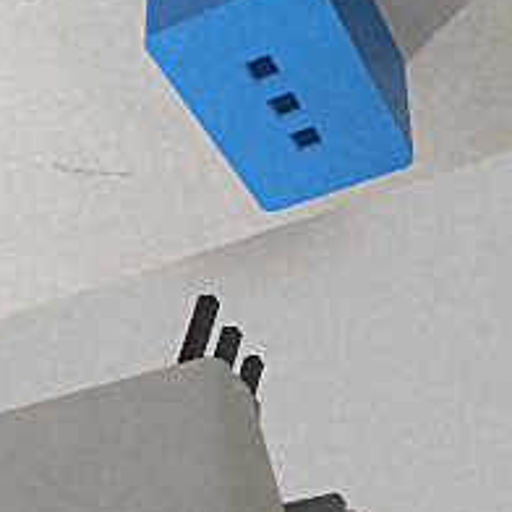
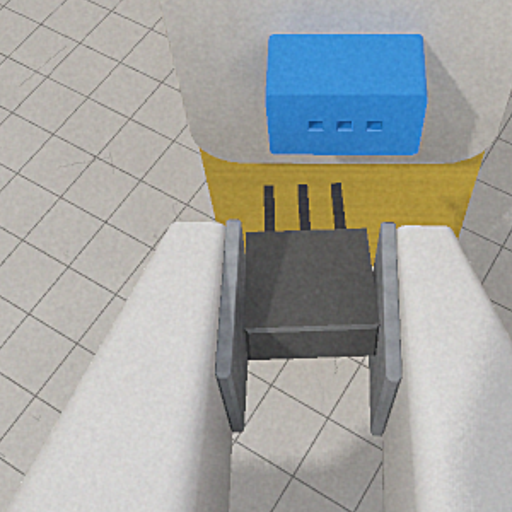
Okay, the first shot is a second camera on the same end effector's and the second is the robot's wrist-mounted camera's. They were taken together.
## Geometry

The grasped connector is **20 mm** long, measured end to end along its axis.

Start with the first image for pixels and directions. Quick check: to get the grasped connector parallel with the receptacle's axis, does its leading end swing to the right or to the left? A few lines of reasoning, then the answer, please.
Leading end at [232, 330]
10 mm back along its center line: [191, 464]
If it were straight, that would be at [232, 464]
The difference has a component of 41.5 px to the left
At about 16.12 px/mm, that's 41.5 / 16.12 = 2.6 mm
Its rear end leans asin(2.6 / 10) = 15° that way, so its leading end points to the right
Answer: left
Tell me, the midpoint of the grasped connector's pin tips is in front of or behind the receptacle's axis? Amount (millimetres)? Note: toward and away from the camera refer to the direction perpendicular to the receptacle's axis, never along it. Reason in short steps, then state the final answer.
The first image: leading end at [232, 330], receptacle at [286, 105]
The second image: leading end at [302, 187], receptacle at [345, 126]
Let g be the gap along the axis, d the offset away from the first image's camera, and s the offset to the right in the first image
s ≈ -3.7 mm
In the first image it looks 13.9 mm out along the axis: 0.71 g + 0.7 d + 0.02 s = 13.9
In the second image it looks 6.3 mm out along the axis: 0.79 g - 0.27 d + 0.55 s = 6.3
Solving: g = 12.9 mm, d = 6.9 mm
Answer: 6.9 mm behind
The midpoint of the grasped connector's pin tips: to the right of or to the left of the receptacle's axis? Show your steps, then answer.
Leading end at [232, 330], receptacle at [286, 105]
Gap along the axis ≈ 12.9 mm
Pushed straight in, it lands at [232, 179]
Its miss has a component of 54.8 px to the left
Scale that way ≈ 14.74 px/mm
Offset = 54.8 / 14.74 = 3.7 mm
Answer: left
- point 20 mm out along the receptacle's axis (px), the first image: [294, 362]
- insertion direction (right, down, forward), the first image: [0.03, -0.88, 0.47]
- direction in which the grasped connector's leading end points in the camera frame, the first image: [0.28, -0.87, 0.40]
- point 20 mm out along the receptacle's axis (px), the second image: [346, 275]
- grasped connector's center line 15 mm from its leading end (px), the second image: [309, 297]
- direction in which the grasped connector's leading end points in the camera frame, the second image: [-0.04, -0.73, 0.69]
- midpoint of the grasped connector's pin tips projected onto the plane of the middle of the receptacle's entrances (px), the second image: [304, 91]
